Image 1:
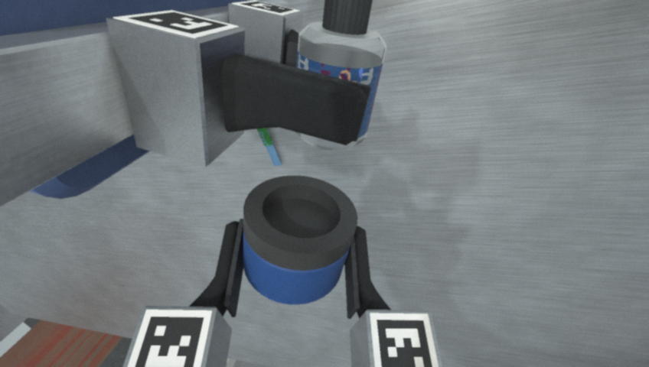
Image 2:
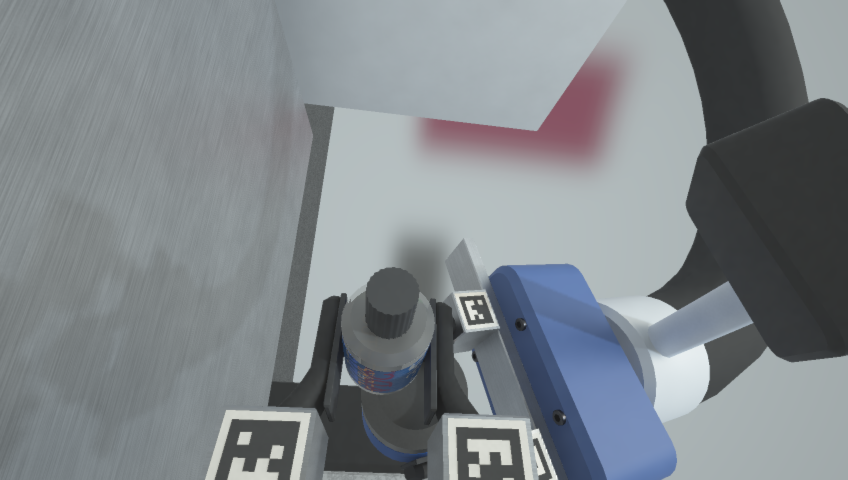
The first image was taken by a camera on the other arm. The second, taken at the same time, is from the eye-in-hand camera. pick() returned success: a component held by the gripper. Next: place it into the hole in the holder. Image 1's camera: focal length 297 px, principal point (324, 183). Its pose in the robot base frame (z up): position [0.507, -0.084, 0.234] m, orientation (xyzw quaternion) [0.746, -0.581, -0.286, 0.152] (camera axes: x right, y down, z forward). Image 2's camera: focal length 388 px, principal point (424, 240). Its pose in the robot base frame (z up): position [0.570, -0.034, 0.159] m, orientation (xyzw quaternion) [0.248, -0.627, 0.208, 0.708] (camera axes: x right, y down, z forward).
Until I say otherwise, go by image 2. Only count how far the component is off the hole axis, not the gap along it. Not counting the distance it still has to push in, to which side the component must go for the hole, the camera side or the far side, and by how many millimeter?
To the camera side, 1 mm.
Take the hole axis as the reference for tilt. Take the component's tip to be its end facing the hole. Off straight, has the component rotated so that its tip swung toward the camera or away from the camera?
Away from the camera
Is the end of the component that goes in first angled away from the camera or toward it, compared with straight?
away
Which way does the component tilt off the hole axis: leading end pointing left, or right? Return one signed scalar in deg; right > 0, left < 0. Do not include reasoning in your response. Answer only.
-2
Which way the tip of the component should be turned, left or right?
It should be turned to the right.
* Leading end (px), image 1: (329, 135)
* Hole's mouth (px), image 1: (302, 208)
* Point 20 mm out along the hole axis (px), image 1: (311, 150)
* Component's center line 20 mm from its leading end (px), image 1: (339, 61)
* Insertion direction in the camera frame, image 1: [-0.17, 0.79, 0.59]
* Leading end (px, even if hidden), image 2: (383, 357)
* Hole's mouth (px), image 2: (415, 389)
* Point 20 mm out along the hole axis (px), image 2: (421, 366)
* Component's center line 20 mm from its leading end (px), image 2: (387, 328)
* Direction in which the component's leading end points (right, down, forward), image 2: [-0.13, 0.57, 0.81]
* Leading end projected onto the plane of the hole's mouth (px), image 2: (381, 381)
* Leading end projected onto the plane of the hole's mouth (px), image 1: (318, 190)
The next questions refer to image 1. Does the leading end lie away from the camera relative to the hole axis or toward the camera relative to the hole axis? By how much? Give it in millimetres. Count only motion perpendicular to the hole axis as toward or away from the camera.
10 mm away
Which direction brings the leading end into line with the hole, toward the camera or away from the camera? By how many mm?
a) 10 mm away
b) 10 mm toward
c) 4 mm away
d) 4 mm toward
b
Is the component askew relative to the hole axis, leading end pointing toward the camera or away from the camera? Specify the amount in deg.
1° away
